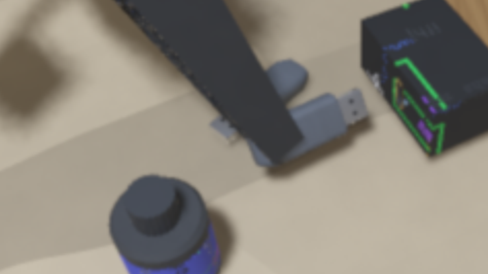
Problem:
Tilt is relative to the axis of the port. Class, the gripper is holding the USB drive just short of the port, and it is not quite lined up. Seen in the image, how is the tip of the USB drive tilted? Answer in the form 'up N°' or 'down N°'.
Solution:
up 3°
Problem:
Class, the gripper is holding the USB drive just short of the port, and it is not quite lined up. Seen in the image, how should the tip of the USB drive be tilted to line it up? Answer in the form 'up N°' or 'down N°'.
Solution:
down 3°
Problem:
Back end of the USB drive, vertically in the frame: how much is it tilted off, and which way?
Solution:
3°, down
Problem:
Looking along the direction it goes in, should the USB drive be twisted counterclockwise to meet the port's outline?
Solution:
No.
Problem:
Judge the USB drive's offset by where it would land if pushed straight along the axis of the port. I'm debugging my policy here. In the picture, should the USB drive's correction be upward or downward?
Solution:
Downward
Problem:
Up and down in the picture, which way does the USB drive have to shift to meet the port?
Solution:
Down
